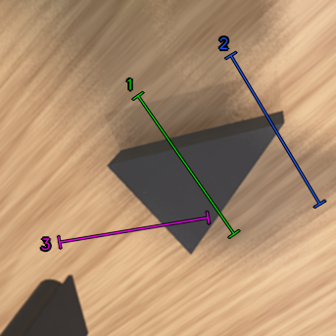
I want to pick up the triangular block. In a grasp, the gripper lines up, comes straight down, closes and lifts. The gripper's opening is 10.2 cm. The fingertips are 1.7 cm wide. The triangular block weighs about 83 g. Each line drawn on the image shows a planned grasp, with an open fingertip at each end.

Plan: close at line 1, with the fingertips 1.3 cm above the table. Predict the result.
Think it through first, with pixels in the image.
Open fingertips: (138, 95) and (234, 234)
Way in: clear.
The fingers overlap it by 1.3 cm from their tips.
Width at the pads: 5.6 cm
Once gripped, the pads press on it about 20° from head-on.
Weight: about 83 g
Center of mass: (195, 176), 0.1 cm horizontally from the middle of where it's gripped
The pads can hold that.
Answer: It's held firmly, and lifts cleanly.
